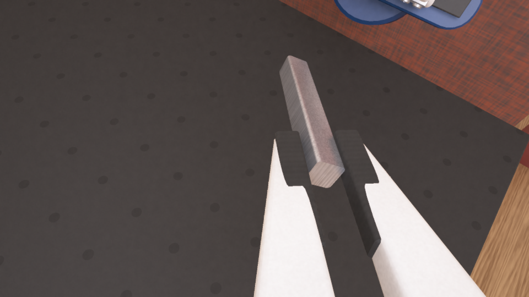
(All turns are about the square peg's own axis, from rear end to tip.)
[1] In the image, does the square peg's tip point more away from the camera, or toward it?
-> away
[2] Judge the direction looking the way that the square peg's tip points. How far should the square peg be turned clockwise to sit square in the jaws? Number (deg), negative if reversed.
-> -22
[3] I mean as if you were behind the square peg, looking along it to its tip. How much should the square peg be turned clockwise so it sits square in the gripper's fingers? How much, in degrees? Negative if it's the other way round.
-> -22
